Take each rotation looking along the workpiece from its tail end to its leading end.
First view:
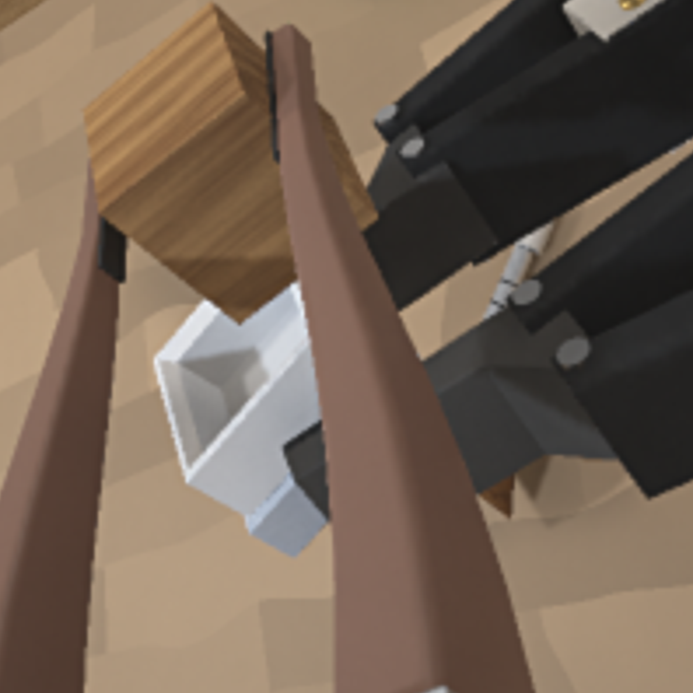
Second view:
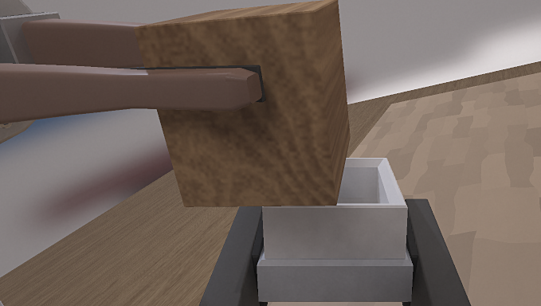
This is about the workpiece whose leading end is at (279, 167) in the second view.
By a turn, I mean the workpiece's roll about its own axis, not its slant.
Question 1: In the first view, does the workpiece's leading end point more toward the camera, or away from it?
away
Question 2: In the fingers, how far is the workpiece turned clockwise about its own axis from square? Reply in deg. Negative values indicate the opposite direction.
-12
